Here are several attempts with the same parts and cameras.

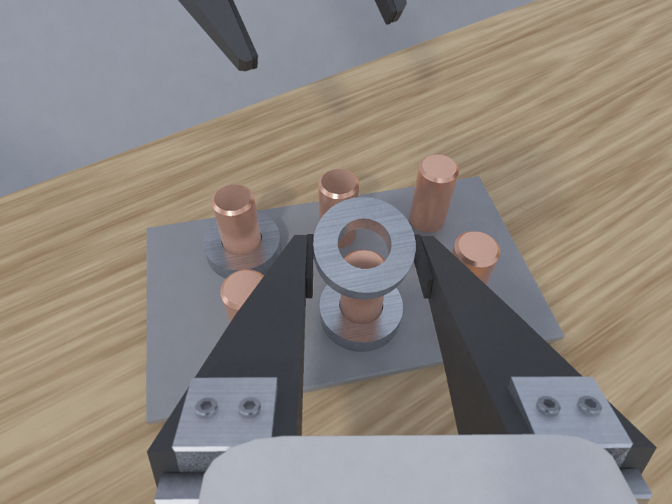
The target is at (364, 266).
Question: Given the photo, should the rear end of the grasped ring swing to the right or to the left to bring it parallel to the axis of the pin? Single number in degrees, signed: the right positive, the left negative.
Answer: -3.1
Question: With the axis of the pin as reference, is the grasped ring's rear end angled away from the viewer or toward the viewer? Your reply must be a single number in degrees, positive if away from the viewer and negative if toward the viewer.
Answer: -15.8
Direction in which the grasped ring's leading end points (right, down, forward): [-0.03, 0.35, 0.94]

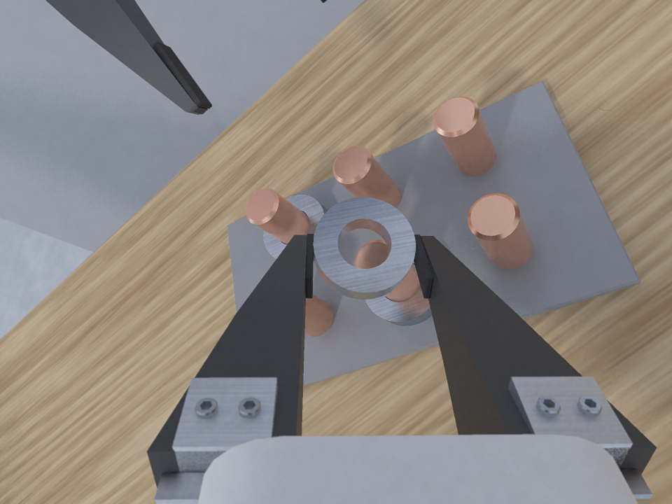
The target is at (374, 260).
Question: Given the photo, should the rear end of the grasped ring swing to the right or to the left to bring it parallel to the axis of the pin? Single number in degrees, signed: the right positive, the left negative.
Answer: -28.8
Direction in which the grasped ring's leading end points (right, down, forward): [-0.03, 0.35, 0.94]

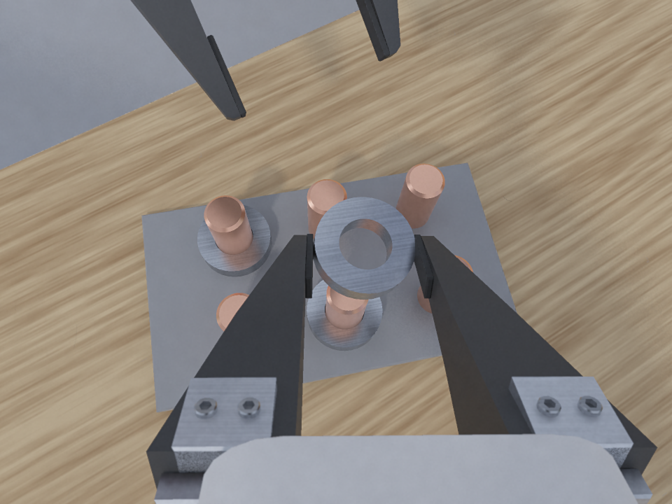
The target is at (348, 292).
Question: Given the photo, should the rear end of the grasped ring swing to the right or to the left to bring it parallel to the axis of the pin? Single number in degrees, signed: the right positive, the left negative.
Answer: -5.6
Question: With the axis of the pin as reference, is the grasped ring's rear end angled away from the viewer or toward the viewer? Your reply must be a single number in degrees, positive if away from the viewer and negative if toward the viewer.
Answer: -0.3
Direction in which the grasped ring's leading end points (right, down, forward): [-0.13, 0.32, 0.94]

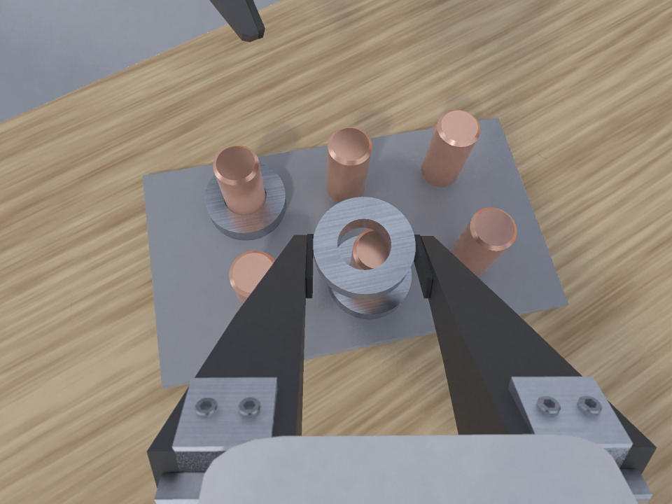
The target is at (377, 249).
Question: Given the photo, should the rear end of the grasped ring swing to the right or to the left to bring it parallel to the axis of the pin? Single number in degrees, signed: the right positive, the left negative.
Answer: 0.7
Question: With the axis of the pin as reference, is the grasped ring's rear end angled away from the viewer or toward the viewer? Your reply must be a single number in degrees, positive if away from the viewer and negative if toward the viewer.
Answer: -3.0
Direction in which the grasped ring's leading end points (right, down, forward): [-0.01, 0.31, 0.95]

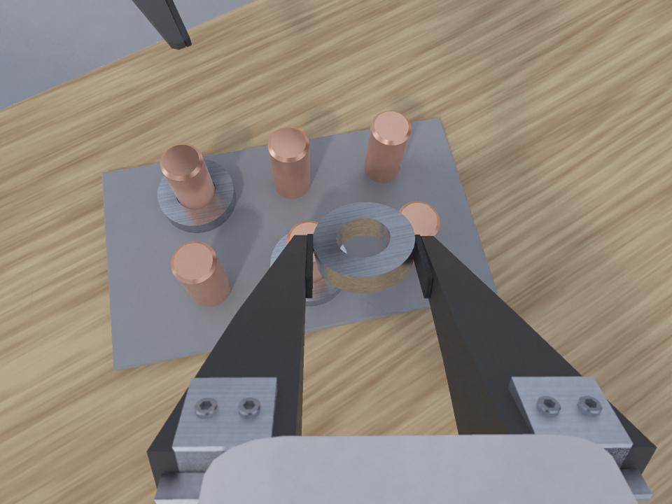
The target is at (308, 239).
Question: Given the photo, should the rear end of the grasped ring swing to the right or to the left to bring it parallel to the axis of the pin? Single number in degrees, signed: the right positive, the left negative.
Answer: 7.6
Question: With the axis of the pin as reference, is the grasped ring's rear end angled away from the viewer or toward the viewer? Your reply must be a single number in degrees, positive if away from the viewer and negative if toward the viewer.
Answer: 20.7
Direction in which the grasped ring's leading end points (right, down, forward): [0.07, 0.66, 0.74]

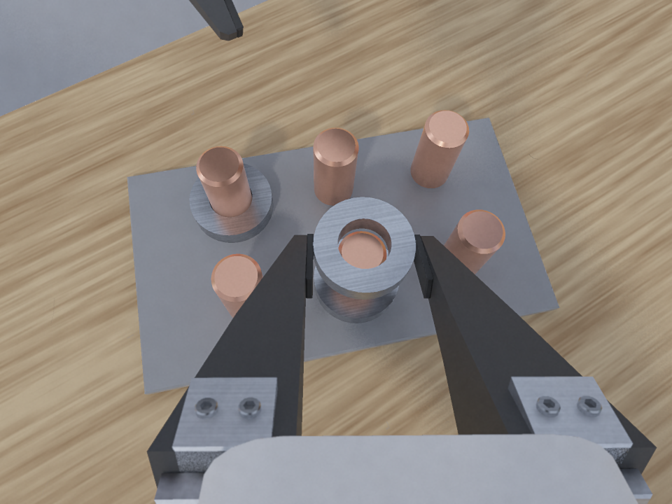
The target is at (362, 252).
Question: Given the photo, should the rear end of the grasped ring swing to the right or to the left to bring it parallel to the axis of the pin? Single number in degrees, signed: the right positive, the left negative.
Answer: 0.0
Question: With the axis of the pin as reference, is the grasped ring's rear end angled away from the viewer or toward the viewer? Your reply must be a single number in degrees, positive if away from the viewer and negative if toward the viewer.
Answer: 0.0
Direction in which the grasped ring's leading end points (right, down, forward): [-0.03, 0.35, 0.94]

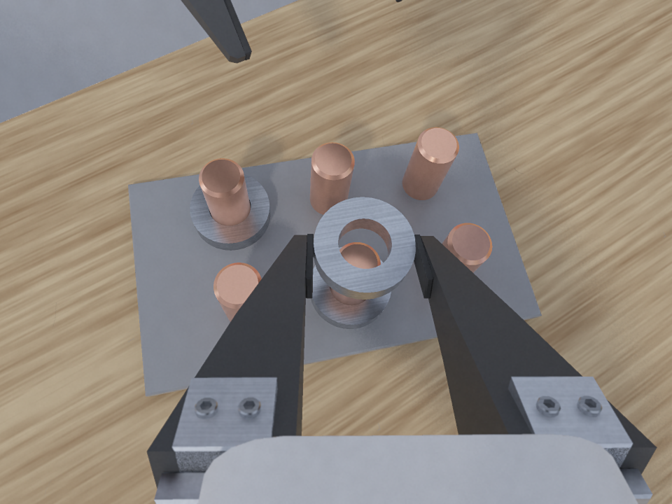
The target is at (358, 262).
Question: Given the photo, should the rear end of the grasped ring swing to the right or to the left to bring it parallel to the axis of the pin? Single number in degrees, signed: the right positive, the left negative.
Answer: 0.2
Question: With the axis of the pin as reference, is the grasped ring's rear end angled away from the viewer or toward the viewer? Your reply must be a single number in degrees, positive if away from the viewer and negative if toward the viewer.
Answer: 0.0
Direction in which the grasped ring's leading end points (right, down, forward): [-0.06, 0.35, 0.93]

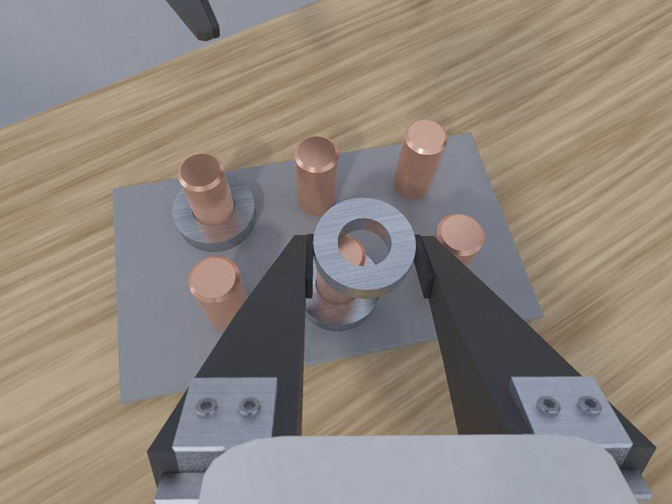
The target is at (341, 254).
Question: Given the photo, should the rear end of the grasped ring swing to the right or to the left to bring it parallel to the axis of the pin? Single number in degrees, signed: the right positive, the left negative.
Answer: 0.0
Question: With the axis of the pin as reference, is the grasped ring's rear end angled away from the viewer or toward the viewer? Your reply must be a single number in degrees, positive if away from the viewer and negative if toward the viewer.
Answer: 0.0
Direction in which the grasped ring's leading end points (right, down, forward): [-0.03, 0.43, 0.90]
